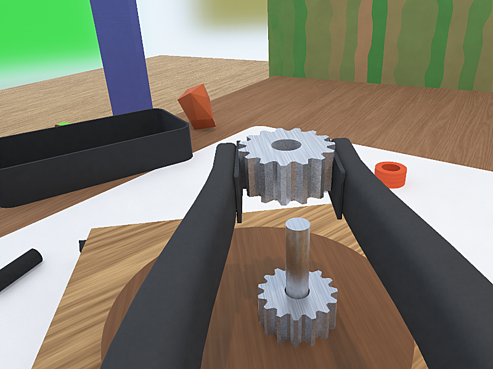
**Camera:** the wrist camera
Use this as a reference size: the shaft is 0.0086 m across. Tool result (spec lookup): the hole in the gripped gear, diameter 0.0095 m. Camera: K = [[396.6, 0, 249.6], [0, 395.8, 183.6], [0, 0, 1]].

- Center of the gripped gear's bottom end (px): x=286, y=181
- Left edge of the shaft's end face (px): x=285, y=223
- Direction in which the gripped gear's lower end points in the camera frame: [0.05, 0.88, 0.47]
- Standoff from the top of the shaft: 0.0164 m
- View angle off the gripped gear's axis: 62.0°
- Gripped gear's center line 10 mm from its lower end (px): x=286, y=154
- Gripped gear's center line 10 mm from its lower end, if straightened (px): x=286, y=153
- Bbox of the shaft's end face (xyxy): [285, 217, 310, 230]
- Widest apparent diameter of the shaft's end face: 25 px
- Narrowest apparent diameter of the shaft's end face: 13 px
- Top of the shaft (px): x=297, y=223
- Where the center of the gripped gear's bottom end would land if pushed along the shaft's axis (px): x=286, y=223
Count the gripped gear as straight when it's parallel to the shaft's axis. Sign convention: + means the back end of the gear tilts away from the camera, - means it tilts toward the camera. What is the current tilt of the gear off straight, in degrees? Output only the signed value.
-1.9
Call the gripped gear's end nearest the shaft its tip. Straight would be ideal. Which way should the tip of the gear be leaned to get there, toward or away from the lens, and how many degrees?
Toward the lens, 1.9°
